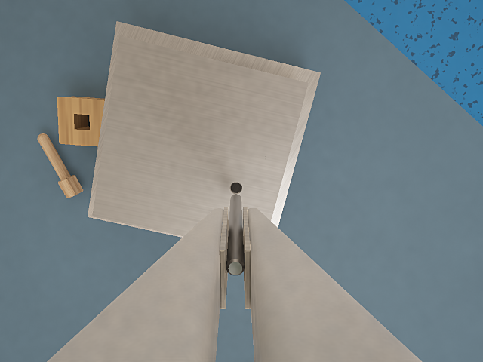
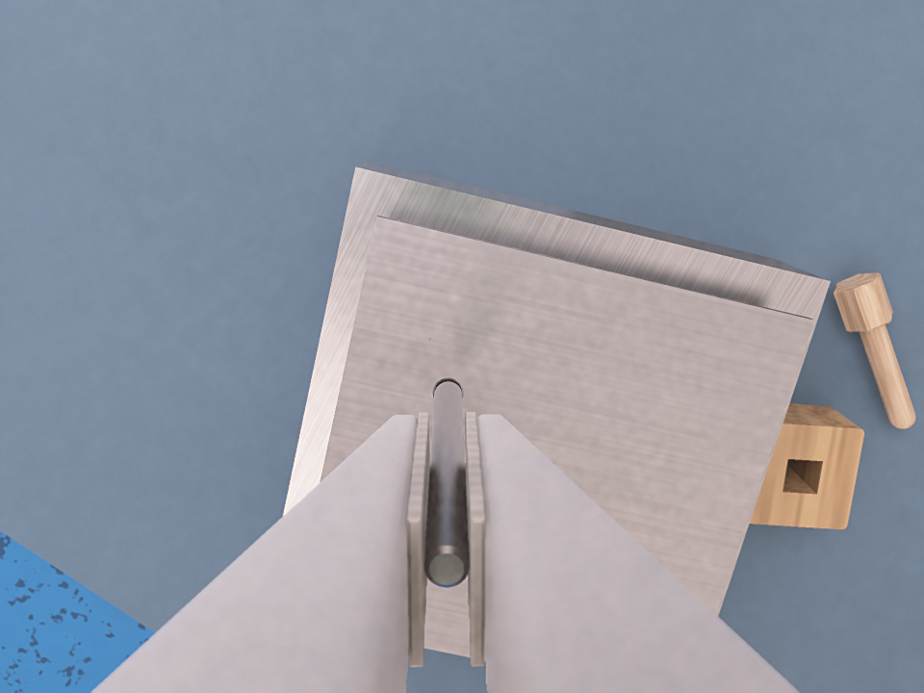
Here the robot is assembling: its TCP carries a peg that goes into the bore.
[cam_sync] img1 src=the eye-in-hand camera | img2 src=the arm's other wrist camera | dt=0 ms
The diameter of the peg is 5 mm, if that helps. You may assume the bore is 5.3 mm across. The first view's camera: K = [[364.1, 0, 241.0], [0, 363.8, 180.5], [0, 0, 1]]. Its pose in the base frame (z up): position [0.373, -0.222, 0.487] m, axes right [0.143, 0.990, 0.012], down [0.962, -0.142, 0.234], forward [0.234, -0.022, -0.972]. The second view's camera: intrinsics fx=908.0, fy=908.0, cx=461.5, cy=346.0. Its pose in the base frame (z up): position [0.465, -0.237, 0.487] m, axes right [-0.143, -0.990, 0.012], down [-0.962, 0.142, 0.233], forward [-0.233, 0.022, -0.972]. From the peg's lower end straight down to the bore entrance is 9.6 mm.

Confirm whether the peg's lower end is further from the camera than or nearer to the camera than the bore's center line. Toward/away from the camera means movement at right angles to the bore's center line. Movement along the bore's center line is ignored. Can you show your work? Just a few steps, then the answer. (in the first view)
The first view: leading end at (235, 198), bore at (236, 188)
The second view: leading end at (448, 394), bore at (448, 392)
Let g be the gap along the axis, d the offset away from the first view's camera, and s the offset to the right in the first view
s ≈ 0.0 mm
In the first view it looks 4.9 mm out along the axis: 0.25 g + 0.97 d = 4.9
In the second view it looks 0.3 mm out along the axis: 0.28 g - 0.96 d = 0.3
Solving: g = 9.8 mm, d = 2.5 mm
Answer: Further

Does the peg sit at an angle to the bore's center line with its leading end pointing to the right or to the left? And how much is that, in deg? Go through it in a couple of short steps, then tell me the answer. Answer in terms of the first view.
Leading end at (235, 198)
50 mm back along its center line: (235, 243)
If it were straight, that would be at (235, 243)
The difference has a component of 0.0 px to the right
At about 3.17 px/mm, that's 0.0 / 3.17 = 0.0 mm
Its tail end leans asin(0.0 / 50) = 0° that way
Answer: 0 degrees

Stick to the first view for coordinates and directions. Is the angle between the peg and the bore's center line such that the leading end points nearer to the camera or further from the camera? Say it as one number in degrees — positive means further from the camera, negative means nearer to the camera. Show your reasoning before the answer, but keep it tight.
Leading end at (235, 198)
50 mm back along its center line: (235, 243)
If it were straight, that would be at (235, 243)
The difference has a component of 0.1 px nearer to the camera
At about 2.95 px/mm, that's 0.1 / 2.95 = 0.0 mm
Its tail end leans asin(0.0 / 50) = 0° that way
Answer: 0
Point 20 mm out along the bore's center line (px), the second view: (447, 425)
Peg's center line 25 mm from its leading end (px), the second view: (447, 440)
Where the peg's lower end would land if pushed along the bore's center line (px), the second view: (448, 379)
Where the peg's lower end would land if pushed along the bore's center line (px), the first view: (236, 193)
